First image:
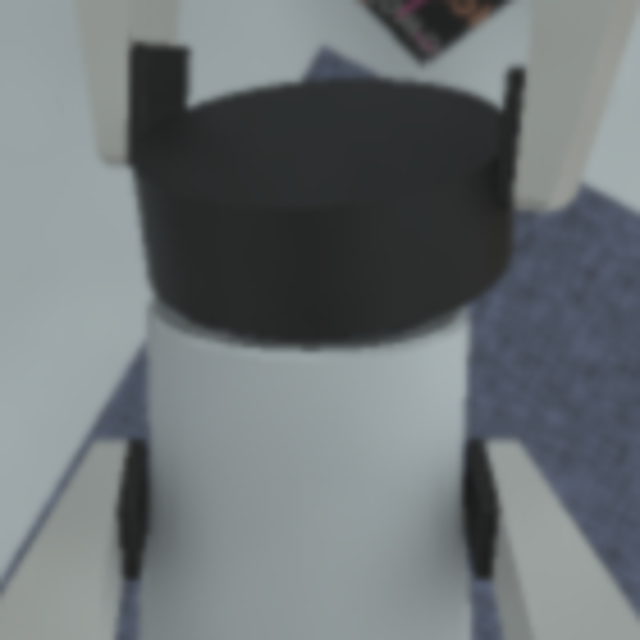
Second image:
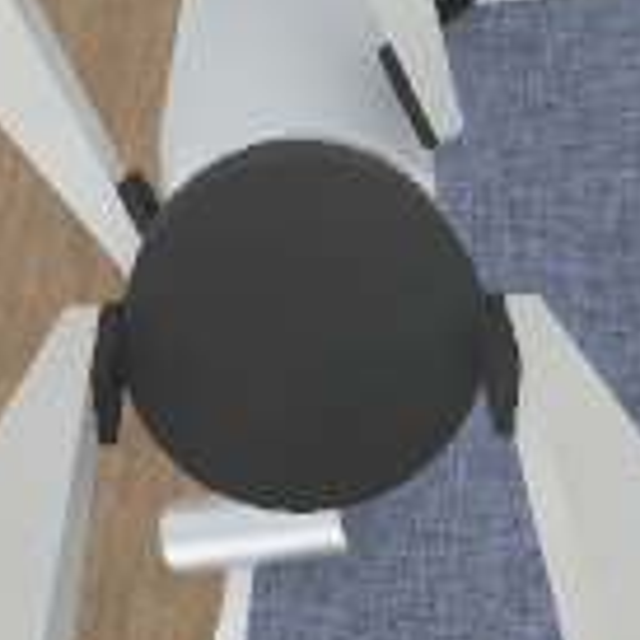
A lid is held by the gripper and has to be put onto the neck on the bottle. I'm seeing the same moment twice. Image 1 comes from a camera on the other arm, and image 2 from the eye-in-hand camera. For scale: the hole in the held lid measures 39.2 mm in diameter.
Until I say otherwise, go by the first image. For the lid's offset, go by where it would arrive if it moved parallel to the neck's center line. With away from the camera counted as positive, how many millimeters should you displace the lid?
-2.5 mm
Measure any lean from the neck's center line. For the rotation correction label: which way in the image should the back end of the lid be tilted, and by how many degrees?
Right, 4°
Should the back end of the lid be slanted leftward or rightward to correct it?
It should be slanted rightward.
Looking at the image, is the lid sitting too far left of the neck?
No
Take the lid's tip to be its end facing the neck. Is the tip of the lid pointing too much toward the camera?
No
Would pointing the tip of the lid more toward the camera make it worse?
No
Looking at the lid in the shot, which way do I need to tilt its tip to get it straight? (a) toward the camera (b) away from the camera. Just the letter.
a
